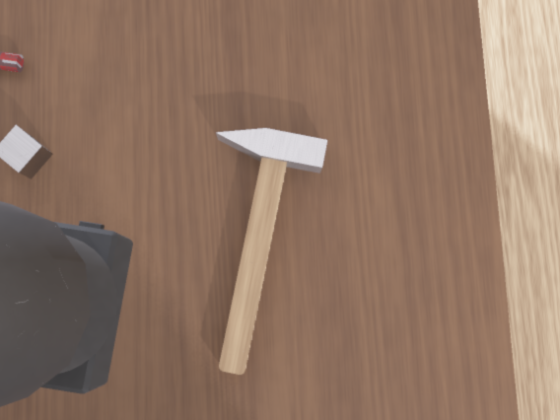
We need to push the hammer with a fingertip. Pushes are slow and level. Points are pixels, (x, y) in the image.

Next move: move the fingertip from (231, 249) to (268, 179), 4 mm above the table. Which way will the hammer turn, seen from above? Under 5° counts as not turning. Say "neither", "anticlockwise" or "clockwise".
anticlockwise
